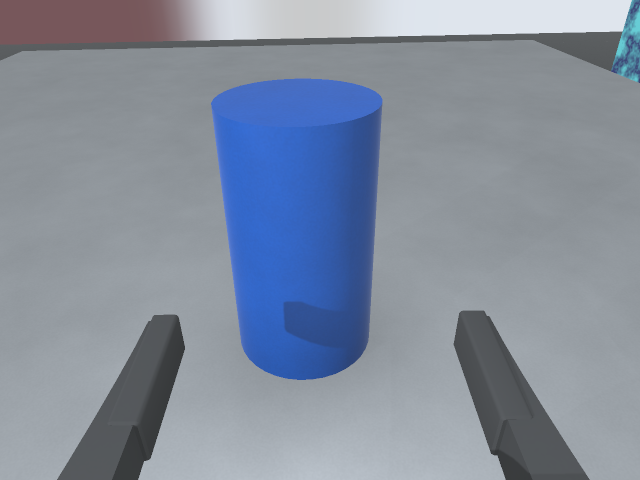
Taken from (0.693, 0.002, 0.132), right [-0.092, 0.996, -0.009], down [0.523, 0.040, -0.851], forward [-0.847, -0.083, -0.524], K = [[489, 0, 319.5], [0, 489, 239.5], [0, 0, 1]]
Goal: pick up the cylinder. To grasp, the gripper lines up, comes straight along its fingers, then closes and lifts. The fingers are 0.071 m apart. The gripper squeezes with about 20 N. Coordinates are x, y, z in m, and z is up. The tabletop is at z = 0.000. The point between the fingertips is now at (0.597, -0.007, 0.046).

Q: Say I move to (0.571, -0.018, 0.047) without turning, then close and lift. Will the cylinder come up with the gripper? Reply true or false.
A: false
